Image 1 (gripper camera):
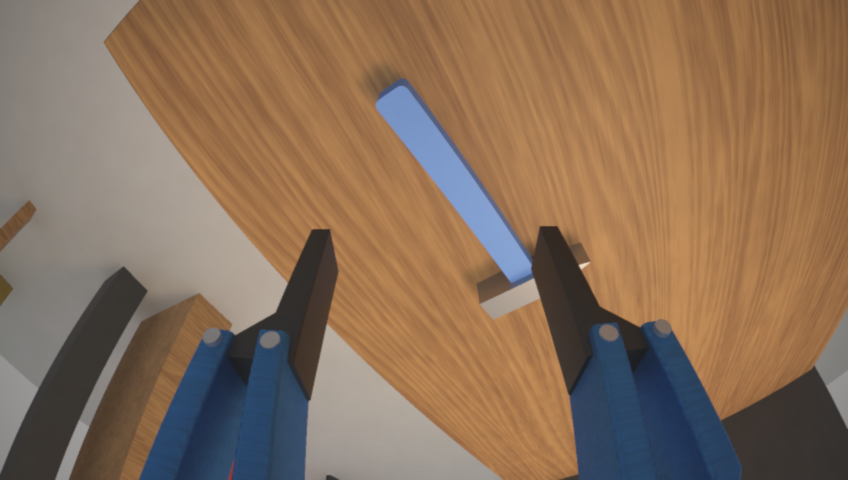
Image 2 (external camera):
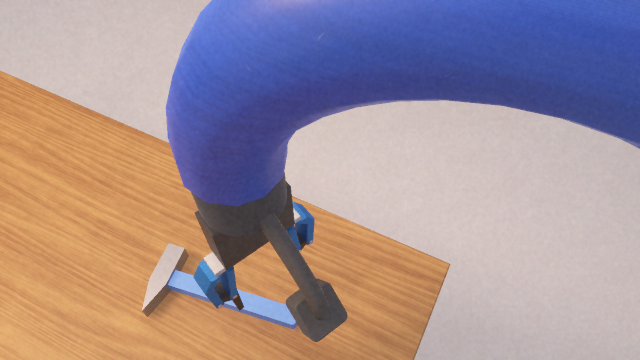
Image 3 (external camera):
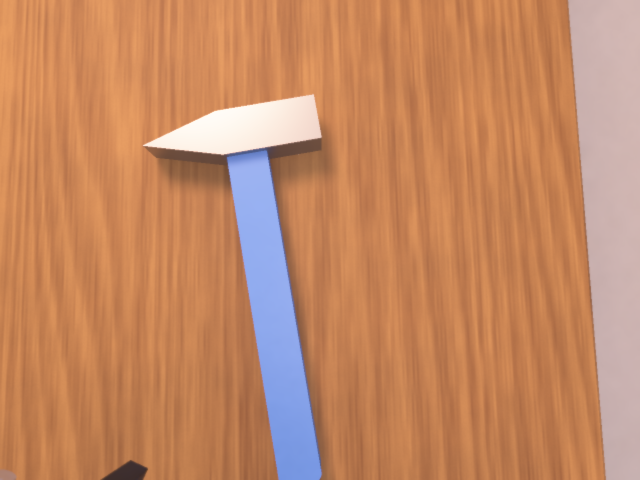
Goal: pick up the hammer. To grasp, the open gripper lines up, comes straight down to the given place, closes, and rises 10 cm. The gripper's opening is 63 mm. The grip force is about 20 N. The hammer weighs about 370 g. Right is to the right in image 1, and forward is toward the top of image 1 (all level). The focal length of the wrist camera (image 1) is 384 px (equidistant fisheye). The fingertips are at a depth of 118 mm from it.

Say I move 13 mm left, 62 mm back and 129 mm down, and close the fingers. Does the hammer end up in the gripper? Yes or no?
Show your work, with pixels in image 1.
Open fingertips: (362, 201) and (454, 199)
Their height above the table: 12 mm
Way in: a finger hits the hammer at (465, 193).
Answer: No

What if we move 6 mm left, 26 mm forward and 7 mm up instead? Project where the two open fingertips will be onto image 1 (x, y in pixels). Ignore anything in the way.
(293, 193) and (535, 189)

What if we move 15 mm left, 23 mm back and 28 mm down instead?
(318, 251) and (472, 249)

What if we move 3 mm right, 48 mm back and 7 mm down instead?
(364, 330) and (517, 327)

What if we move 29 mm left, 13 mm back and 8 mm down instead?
(268, 265) and (442, 264)

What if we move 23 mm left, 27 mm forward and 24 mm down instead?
(273, 144) and (461, 136)

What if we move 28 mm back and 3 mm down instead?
(347, 304) and (519, 301)

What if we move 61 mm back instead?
(357, 362) and (506, 360)

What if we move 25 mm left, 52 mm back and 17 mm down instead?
(304, 317) and (446, 318)
